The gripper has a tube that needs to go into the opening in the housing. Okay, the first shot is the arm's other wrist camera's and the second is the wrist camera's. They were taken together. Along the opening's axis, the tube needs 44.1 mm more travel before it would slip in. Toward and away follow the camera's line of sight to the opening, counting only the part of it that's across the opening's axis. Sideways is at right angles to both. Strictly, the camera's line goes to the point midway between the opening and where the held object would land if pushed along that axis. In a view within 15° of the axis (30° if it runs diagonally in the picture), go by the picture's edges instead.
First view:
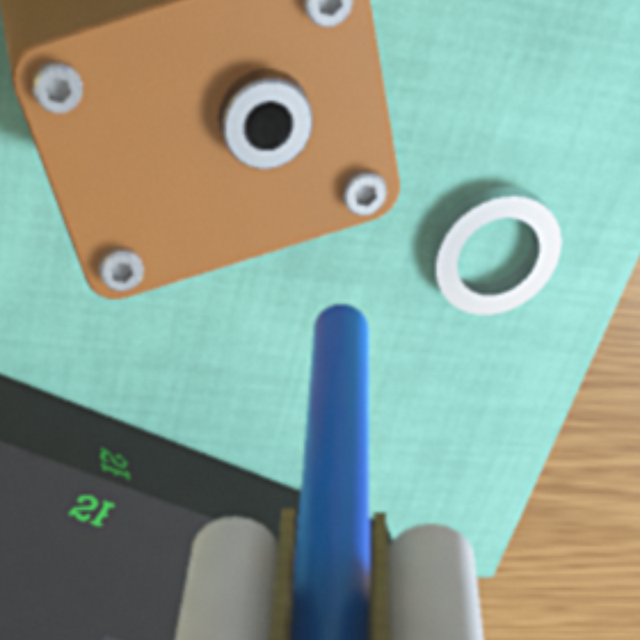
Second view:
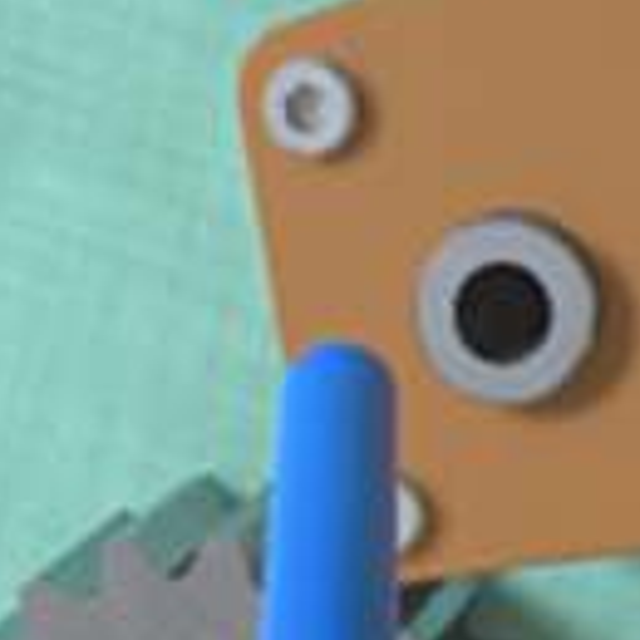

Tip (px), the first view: [340, 330]
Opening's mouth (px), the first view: [268, 126]
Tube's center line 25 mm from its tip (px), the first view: [337, 427]
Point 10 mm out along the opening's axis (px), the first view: [283, 162]
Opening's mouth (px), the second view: [502, 313]
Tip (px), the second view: [339, 399]
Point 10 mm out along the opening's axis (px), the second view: [470, 342]
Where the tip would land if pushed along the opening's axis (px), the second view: [505, 263]
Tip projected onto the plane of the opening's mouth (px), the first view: [268, 150]
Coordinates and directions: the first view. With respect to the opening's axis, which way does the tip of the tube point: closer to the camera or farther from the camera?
Farther
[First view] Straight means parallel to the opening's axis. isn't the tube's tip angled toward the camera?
no
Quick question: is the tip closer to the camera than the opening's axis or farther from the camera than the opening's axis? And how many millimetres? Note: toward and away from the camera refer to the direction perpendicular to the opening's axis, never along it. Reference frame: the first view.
3.1 mm farther
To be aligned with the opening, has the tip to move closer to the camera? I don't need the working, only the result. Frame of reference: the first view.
Yes
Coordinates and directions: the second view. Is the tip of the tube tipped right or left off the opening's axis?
Left
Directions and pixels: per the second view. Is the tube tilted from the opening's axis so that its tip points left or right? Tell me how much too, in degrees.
13.6° left
